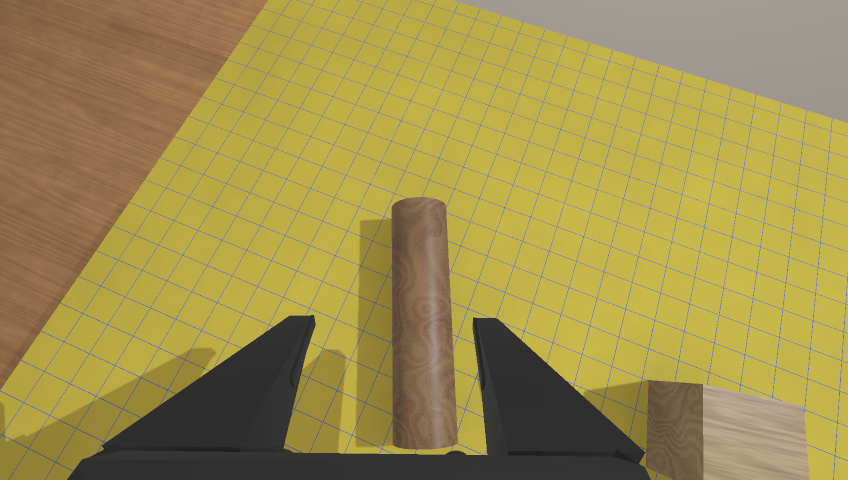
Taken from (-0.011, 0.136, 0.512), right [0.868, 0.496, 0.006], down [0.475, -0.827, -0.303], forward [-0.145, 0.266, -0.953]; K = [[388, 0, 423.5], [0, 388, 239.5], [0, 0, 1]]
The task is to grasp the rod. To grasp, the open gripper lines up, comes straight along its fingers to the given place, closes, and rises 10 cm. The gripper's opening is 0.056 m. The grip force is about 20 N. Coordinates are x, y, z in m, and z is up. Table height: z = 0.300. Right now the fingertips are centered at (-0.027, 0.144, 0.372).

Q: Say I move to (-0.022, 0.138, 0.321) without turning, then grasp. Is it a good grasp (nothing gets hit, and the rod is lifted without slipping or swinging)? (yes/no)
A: yes

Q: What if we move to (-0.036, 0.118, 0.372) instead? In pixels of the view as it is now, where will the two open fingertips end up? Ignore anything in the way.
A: (249, 373) and (413, 375)

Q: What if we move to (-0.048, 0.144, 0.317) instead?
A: (307, 309) and (419, 310)

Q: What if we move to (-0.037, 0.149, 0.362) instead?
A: (307, 295) and (451, 297)

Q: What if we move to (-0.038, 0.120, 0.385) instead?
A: (231, 363) and (411, 366)

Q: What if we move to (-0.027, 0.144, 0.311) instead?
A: (346, 332) and (457, 333)

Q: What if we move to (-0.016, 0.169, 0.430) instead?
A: (350, 216) and (596, 219)

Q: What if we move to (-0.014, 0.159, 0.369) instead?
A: (370, 299) and (522, 302)
